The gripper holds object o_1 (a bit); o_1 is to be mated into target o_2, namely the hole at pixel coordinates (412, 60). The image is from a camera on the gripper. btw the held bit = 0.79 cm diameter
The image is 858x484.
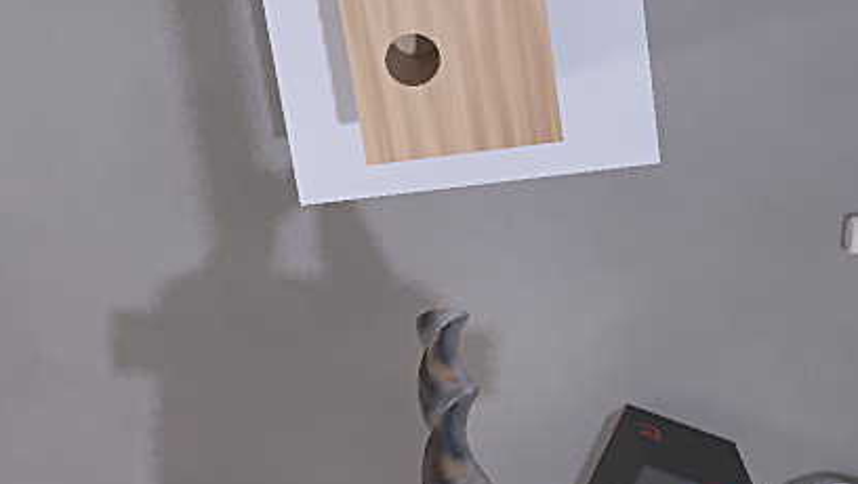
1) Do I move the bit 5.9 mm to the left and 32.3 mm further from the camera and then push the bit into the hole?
No. That move goes the wrong way. Tilt the bit's tail end 2 degrees to the left and 3 degrees nearer to the camera, pivoting on its leading end. Shift the bit 5.9 mm to the left and 32.3 mm nearer to the camera. Then guide it straight in.
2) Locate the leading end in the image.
(442, 319)
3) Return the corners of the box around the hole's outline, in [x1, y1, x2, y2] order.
[385, 33, 440, 86]
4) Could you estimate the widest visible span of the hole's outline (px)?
55
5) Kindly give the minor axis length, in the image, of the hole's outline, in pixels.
52
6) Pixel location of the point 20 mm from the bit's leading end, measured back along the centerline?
(448, 394)
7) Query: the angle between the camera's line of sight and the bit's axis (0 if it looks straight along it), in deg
29
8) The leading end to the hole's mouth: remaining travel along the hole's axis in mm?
Can't tell exactly from nearly end-on: roughly 15 to 35 mm. A look from the side would help.
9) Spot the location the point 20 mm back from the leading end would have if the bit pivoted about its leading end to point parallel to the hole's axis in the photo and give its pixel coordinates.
(442, 386)
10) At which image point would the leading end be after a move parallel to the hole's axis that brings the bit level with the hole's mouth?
(442, 252)
